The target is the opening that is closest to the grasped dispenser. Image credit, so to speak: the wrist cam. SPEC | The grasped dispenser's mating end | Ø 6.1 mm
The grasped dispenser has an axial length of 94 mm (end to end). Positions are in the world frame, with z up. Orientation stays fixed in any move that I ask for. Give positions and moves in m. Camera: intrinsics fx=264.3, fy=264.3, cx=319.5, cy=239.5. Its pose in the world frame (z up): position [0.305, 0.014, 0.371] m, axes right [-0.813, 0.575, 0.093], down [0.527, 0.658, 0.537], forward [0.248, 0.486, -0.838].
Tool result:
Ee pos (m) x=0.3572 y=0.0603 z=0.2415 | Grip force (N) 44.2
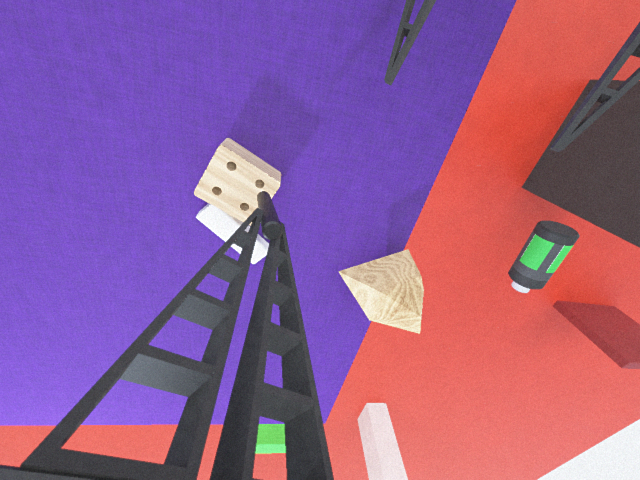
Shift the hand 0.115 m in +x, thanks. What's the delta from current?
x=0.1150 y=0.0000 z=0.0000

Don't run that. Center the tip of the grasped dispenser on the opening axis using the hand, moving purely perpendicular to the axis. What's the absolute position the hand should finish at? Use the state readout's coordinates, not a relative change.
x=0.3580 y=0.0570 z=0.2415
